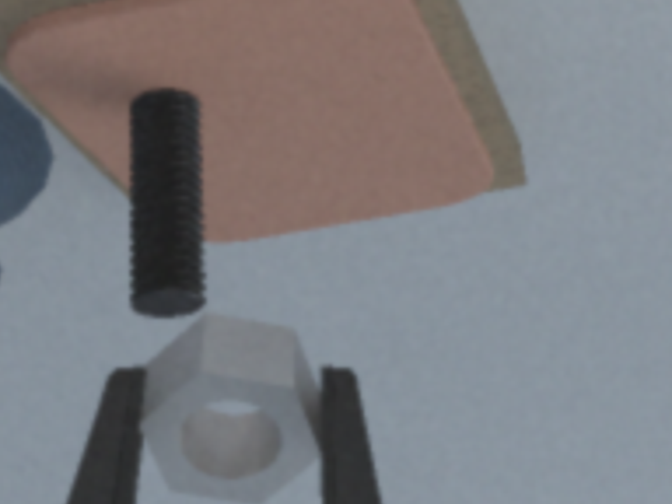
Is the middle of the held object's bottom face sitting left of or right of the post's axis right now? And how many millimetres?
right, 7.3 mm

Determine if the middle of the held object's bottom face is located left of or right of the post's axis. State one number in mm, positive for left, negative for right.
-7.3

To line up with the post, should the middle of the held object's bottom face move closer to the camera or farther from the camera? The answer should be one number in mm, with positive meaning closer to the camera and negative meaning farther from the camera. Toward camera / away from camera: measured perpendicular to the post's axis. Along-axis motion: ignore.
-31.8

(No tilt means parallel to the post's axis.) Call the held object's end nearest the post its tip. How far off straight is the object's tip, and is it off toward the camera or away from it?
30.0°, away from the camera

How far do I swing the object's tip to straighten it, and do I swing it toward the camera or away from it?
30.0°, toward the camera

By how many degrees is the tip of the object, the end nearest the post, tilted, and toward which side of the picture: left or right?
4.7° to the right
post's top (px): (168, 306)
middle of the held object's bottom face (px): (234, 377)
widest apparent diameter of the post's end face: 76 px
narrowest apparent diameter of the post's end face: 25 px
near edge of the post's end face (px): (167, 293)
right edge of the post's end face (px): (205, 304)
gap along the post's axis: 18.4 mm
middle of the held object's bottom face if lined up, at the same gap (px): (170, 459)
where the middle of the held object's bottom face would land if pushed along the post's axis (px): (227, 207)
